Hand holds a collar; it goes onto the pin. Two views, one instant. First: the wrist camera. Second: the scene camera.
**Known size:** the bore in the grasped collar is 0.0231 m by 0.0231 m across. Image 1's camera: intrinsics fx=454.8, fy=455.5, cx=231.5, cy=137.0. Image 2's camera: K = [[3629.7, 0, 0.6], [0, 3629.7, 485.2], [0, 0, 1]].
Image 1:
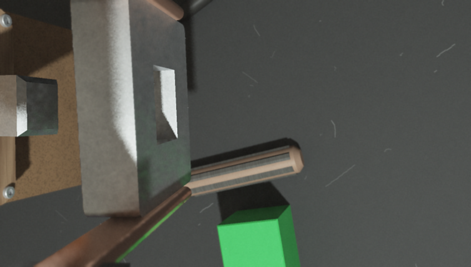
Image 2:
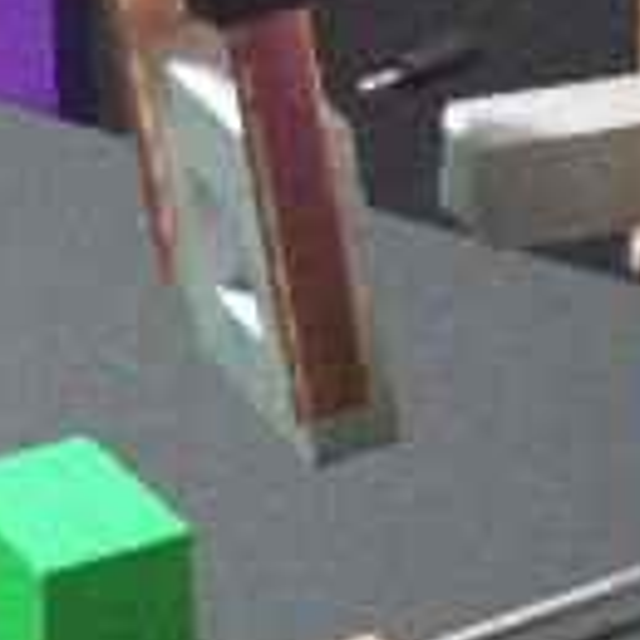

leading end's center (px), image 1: [119, 106]
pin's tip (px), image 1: [43, 106]
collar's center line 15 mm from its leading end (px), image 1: [165, 104]
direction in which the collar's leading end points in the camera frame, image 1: [-0.99, 0.03, 0.14]
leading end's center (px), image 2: [310, 223]
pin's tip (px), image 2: [458, 179]
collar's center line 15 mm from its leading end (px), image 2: [226, 250]
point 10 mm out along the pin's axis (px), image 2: [401, 187]
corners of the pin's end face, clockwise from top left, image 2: [442, 120], [476, 154], [474, 237], [441, 202]
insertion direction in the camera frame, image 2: [0.96, -0.16, 0.21]
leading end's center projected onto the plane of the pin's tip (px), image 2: [458, 200]
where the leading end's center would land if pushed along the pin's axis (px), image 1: [50, 106]
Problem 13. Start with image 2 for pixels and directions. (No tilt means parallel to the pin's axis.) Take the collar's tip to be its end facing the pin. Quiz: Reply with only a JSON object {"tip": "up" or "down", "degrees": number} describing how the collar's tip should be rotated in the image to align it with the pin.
{"tip": "down", "degrees": 8.8}
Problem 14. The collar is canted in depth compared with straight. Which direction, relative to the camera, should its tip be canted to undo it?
Away from the camera
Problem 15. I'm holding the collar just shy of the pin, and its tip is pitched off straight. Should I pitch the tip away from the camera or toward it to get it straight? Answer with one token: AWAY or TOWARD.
AWAY
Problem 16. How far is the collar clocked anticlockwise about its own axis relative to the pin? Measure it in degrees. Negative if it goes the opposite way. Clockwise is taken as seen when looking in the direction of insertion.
2.0
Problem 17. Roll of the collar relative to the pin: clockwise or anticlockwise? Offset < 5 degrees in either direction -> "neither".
neither
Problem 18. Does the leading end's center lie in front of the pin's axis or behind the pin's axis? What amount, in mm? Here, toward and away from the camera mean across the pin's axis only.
behind, 1.6 mm
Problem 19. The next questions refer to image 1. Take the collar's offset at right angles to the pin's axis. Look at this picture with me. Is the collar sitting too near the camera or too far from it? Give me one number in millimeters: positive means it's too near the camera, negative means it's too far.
-3.8 mm
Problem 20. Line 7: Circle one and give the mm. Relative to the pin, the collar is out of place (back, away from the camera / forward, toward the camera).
Back, away from the camera, 3.8 mm
